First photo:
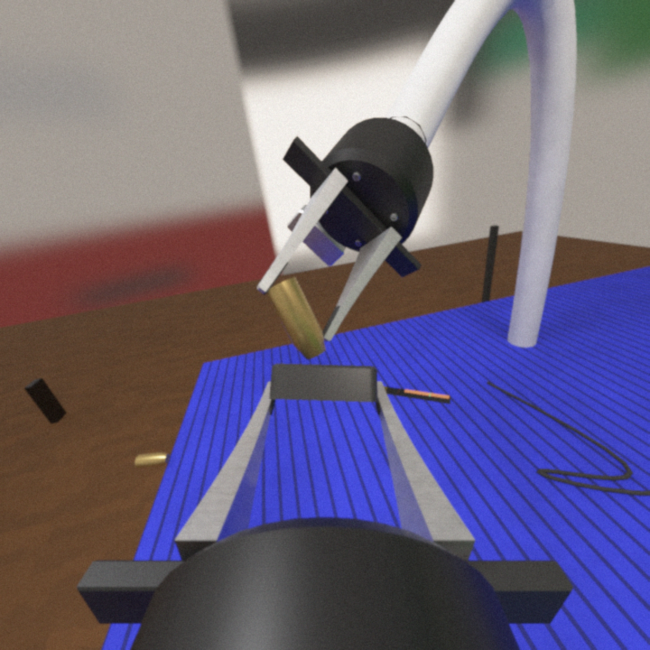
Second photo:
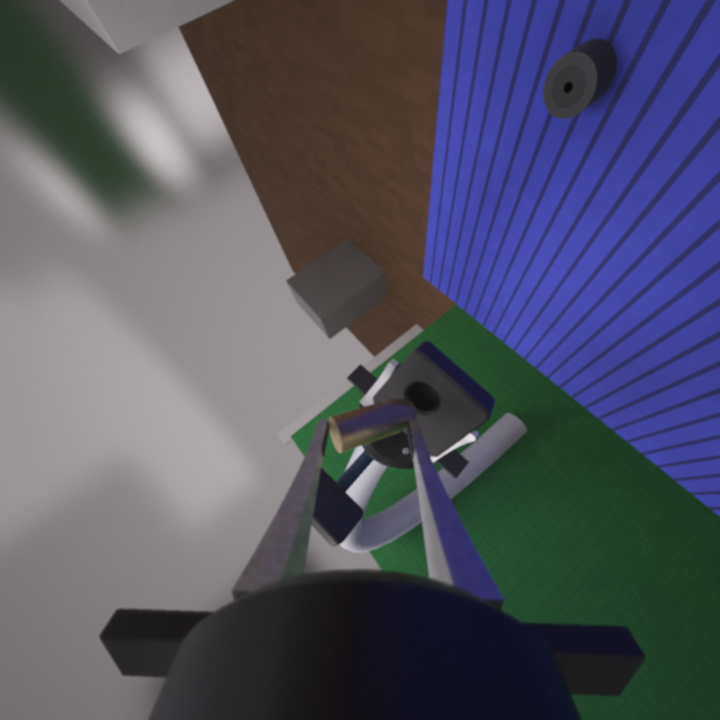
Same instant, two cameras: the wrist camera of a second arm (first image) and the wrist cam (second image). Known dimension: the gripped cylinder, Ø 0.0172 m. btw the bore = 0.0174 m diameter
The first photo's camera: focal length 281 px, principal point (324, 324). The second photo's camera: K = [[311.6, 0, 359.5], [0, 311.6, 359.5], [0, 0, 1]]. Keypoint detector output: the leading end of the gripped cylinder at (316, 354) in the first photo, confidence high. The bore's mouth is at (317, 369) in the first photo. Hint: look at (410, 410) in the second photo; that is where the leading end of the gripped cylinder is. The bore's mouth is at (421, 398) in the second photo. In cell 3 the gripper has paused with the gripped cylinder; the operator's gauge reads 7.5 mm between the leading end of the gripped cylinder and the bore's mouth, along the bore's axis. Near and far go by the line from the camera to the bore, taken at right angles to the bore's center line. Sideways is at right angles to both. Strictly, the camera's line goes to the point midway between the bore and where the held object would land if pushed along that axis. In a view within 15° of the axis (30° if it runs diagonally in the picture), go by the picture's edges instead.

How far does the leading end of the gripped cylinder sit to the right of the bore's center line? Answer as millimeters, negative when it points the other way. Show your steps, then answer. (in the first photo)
Tip at (316, 354), bore at (317, 369)
Gap along the axis ≈ 7.5 mm
Pushed straight in, it lands at (315, 368)
Its miss has a component of 1.4 px to the left
Scale that way ≈ 1.86 px/mm
Offset = 1.4 / 1.86 = 0.8 mm
=> -0.8

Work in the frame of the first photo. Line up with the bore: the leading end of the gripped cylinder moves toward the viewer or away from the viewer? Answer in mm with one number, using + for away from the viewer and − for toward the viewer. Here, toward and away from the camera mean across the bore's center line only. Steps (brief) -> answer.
The first photo: tip at (316, 354), bore at (317, 369)
The second photo: tip at (410, 410), bore at (421, 398)
Let g be the gap along the axis, d the offset away from the first photo's camera, and s the offset to the right in the first photo
s ≈ -0.8 mm
In the first photo it looks 7.9 mm out along the axis: 1.0 g - 0.09 d = 7.9
In the second photo it looks 8.4 mm out along the axis: 0.58 g - 0.81 d + 0.06 s = 8.4
Solving: g = 7.4 mm, d = -5.1 mm
=> 5.1

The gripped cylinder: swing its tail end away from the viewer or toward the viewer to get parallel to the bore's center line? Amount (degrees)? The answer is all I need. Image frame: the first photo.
20° away

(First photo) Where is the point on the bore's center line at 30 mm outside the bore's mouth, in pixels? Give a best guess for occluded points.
(318, 316)

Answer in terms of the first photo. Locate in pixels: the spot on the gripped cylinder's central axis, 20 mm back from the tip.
(299, 321)

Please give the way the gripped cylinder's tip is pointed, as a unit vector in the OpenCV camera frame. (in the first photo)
[0.45, 0.89, 0.10]

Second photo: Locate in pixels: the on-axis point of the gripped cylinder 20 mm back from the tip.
(375, 421)

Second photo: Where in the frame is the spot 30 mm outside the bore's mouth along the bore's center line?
(398, 429)

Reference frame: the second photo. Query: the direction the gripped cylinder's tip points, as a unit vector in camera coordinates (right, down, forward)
[0.90, -0.21, 0.37]

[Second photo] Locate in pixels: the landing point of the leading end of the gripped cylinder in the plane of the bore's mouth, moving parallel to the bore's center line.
(415, 403)

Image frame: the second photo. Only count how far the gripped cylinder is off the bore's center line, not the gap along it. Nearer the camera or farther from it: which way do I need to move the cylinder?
Nearer the camera.

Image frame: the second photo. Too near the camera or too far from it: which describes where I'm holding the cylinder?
Too far from it.
